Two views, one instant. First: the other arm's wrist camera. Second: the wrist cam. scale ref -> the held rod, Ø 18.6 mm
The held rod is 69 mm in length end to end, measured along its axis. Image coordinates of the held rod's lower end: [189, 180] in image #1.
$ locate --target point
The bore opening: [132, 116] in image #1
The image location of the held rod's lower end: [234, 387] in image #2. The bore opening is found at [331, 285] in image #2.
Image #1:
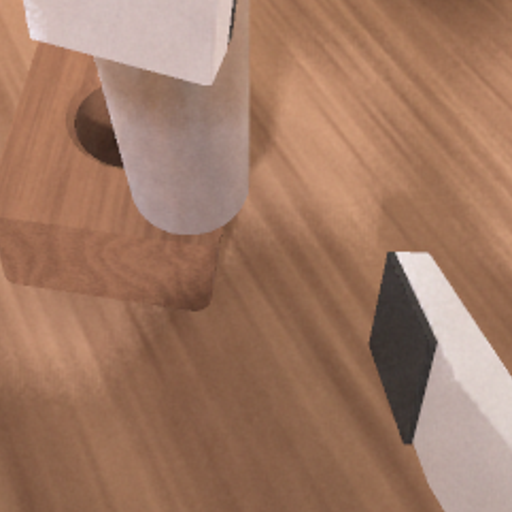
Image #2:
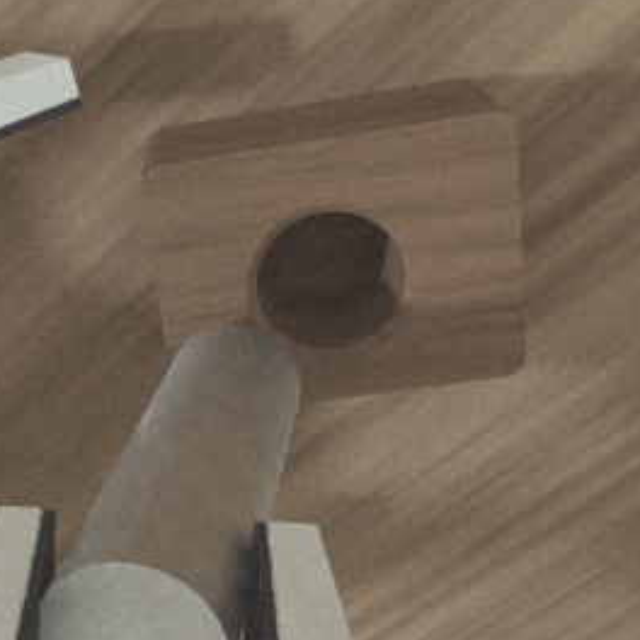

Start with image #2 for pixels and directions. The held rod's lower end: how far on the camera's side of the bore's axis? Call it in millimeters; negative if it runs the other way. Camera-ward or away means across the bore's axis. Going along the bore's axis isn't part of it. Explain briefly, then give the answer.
Image #2: tip at [234, 387], bore at [331, 285]
Image #1: tip at [189, 180], bore at [132, 116]
Let g be the gap along the axis, d the offset away from image #2's camera, and s the offset to the right in image #2
s ≈ -15.6 mm
In image #2 it looks 9.7 mm out along the axis: 0.36 g + 0.92 d + 0.11 s = 9.7
In image #1 it looks -10.0 mm out along the axis: 0.65 g - 0.09 d + 0.75 s = -10.0
Solving: g = 4.1 mm, d = 10.8 mm
Answer: -10.8

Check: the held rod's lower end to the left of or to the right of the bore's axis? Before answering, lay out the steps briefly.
Tip at [234, 387], bore at [331, 285]
Gap along the axis ≈ 4.2 mm
Pushed straight in, it lands at [233, 375]
Its miss has a component of 111.9 px to the left
Scale that way ≈ 7.17 px/mm
Offset = 111.9 / 7.17 = 15.6 mm
Answer: left

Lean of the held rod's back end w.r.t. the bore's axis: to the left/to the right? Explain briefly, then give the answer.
Tip at [234, 387]
50 mm back along its center line: [167, 555]
If it were straight, that would be at [249, 591]
The difference has a component of 73.1 px to the left
At about 9.58 px/mm, that's 73.1 / 9.58 = 7.6 mm
Its back end leans asin(7.6 / 50) = 9° that way, so its tip points to the right
Answer: left

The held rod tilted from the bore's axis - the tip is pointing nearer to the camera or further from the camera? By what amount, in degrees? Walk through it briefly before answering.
Tip at [234, 387]
50 mm back along its center line: [167, 555]
If it were straight, that would be at [249, 591]
The difference has a component of 42.8 px nearer to the camera
At about 8.16 px/mm, that's 42.8 / 8.16 = 5.2 mm
Its back end leans asin(5.2 / 50) = 6° that way, so its tip points further from the camera
Answer: 6° further
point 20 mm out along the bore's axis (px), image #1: [132, 31]
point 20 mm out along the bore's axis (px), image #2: [348, 342]
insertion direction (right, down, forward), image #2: [0.08, -0.43, 0.90]
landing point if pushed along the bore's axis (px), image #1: [188, 196]

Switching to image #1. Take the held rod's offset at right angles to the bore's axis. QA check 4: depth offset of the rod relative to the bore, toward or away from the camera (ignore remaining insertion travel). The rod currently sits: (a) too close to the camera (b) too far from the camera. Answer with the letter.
a

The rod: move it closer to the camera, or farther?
Farther
